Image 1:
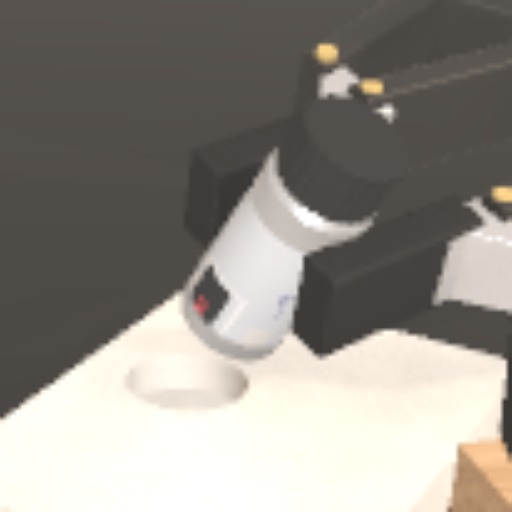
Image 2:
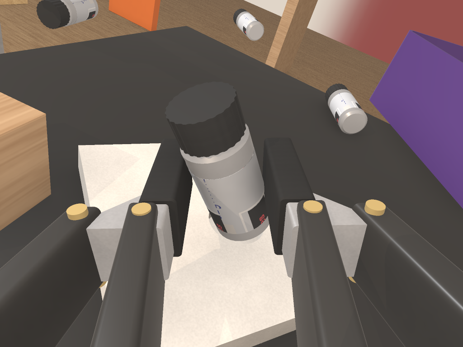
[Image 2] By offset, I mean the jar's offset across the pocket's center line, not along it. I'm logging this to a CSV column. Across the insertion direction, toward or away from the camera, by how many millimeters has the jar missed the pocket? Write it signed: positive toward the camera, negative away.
9.3
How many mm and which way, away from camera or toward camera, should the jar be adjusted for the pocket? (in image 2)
9.3 mm away from the camera.
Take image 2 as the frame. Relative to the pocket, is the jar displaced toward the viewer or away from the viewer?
Toward the viewer
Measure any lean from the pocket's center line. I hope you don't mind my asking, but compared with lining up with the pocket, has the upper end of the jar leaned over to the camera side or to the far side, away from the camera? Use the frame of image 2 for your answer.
Camera side
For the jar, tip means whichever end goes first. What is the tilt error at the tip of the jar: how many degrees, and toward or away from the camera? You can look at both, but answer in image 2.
15.6° away from the camera
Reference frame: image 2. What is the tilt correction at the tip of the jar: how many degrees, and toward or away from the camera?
15.6° toward the camera
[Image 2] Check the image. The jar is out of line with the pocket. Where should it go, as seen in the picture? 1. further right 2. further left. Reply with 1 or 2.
2
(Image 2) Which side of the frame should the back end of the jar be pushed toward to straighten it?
Right
